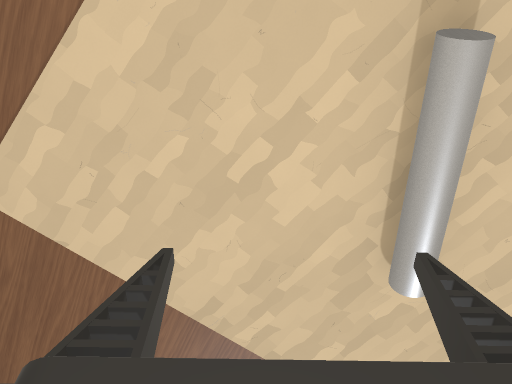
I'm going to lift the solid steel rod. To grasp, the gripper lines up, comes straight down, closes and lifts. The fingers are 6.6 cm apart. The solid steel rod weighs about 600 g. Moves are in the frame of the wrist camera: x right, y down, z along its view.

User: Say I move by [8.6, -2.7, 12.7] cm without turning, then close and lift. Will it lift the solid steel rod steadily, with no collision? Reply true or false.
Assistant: true

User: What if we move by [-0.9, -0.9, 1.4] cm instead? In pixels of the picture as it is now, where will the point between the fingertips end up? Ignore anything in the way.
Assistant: [260, 220]

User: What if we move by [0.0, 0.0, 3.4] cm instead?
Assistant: [286, 243]

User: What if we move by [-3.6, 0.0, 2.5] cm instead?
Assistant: [178, 246]

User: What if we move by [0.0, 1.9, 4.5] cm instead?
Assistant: [284, 290]

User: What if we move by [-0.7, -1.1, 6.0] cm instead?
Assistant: [265, 208]

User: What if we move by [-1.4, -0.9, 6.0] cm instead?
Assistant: [248, 213]

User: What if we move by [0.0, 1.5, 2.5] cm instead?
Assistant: [288, 291]
